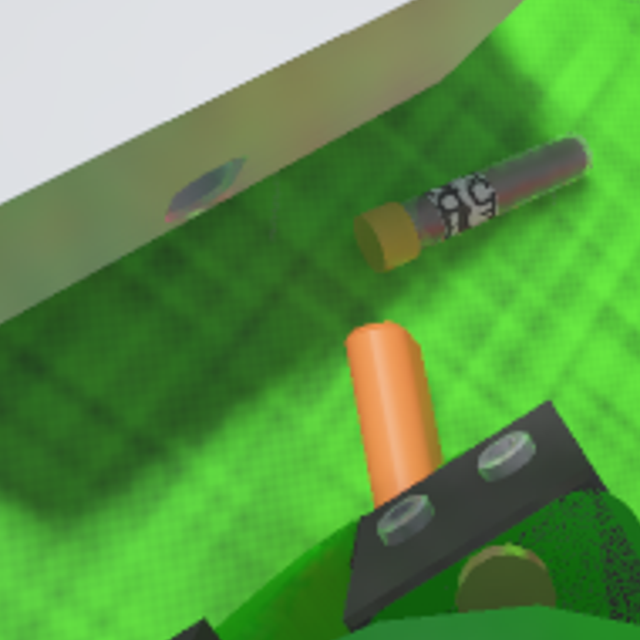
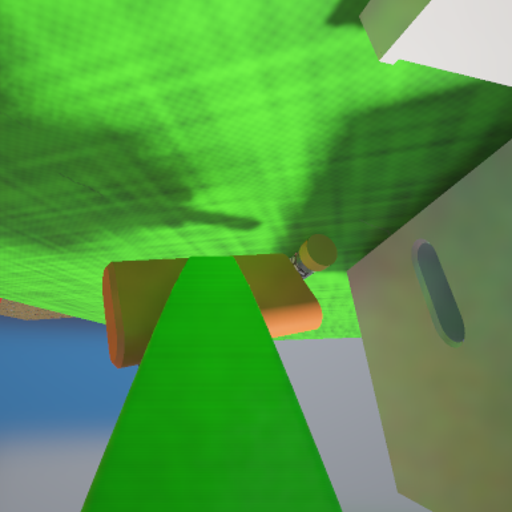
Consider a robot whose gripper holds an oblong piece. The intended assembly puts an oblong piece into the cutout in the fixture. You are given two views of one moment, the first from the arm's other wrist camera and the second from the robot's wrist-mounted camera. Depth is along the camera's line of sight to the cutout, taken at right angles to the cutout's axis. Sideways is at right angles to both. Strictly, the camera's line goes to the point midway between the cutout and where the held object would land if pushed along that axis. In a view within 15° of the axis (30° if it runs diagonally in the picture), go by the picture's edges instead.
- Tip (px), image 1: (383, 337)
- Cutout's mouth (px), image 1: (203, 191)
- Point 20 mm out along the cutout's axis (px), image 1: (285, 319)
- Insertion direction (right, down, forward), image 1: [-0.53, -0.85, -0.07]
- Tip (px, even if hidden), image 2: (298, 288)
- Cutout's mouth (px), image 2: (435, 289)
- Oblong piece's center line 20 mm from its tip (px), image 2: (234, 295)
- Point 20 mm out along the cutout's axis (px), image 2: (351, 288)
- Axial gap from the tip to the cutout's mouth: 29.6 mm
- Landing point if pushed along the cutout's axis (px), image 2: (408, 288)
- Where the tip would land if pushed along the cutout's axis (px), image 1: (270, 158)

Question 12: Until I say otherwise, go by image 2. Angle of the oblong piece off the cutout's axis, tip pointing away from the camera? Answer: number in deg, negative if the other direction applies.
27.6

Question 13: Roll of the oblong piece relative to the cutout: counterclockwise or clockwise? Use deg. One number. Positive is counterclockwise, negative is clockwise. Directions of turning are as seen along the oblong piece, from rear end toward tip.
25.0

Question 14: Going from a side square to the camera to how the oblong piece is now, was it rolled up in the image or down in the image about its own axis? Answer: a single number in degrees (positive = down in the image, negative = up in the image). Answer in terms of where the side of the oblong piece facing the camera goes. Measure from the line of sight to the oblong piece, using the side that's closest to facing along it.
-34.4

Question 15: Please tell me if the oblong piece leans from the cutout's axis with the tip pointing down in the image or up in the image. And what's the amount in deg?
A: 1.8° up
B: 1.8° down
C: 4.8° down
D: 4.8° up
D

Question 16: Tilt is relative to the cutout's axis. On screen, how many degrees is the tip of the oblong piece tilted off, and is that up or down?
4.8°, up

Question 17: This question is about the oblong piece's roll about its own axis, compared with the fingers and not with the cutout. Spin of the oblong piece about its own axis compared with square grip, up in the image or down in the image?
Down

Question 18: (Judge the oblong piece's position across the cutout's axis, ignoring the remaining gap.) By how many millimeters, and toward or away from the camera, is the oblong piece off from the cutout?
11.3 mm away from the camera.

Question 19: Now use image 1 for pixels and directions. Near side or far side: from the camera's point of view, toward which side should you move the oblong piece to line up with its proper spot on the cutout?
Near side
